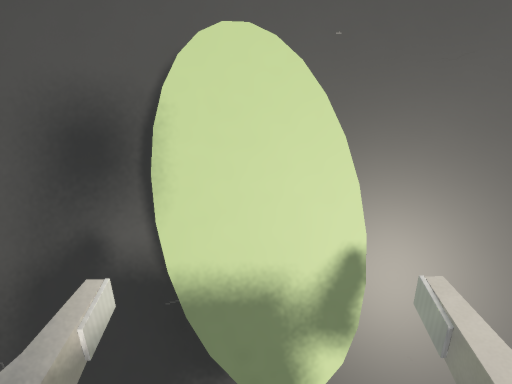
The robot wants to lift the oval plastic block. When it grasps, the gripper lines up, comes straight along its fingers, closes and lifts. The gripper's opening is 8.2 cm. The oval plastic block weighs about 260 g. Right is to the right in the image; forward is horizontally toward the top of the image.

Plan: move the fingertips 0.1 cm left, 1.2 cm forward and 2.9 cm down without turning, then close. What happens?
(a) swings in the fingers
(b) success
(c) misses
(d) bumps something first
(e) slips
c

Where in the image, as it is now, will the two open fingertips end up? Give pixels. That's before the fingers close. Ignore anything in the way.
[142, 241] and [380, 239]

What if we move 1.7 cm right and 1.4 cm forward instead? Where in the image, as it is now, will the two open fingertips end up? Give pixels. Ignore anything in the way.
[175, 239] and [476, 235]

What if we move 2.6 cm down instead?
[141, 278] and [385, 276]

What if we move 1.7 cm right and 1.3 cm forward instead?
[174, 243] and [476, 239]

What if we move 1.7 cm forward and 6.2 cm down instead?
[167, 226] and [359, 224]
